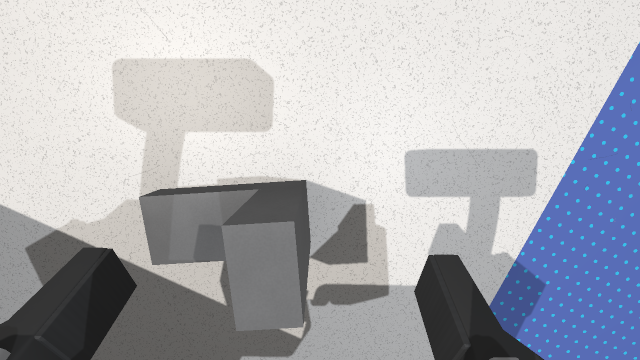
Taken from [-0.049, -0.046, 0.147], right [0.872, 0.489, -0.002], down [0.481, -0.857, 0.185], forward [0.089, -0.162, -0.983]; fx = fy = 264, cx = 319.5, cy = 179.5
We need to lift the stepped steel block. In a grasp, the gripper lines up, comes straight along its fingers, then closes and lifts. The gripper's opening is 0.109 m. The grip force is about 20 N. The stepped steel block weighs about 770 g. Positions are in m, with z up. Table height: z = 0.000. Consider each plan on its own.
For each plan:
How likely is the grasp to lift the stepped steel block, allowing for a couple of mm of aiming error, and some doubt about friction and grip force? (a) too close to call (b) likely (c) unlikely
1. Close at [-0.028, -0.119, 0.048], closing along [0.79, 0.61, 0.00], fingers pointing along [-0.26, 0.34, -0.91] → a
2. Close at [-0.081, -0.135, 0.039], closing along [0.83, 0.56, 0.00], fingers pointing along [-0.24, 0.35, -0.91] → c
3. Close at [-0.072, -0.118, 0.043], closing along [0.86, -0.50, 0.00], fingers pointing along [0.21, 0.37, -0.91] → c
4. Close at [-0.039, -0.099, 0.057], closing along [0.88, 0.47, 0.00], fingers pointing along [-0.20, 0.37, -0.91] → b
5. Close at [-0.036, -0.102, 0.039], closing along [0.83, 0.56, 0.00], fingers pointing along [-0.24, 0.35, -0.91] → b
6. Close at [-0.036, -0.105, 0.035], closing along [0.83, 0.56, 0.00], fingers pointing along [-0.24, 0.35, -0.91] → b
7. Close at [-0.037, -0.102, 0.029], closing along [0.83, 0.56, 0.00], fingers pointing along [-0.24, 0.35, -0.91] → b
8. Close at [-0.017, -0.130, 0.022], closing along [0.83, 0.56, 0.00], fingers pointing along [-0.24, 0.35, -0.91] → c
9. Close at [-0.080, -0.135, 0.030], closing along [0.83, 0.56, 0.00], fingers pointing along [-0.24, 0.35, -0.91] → c
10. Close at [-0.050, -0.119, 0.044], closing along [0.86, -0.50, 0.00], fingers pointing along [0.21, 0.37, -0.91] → c
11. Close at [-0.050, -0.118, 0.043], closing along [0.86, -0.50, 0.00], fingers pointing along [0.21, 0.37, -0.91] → c
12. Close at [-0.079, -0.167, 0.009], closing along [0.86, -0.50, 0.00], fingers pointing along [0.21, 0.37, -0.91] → c
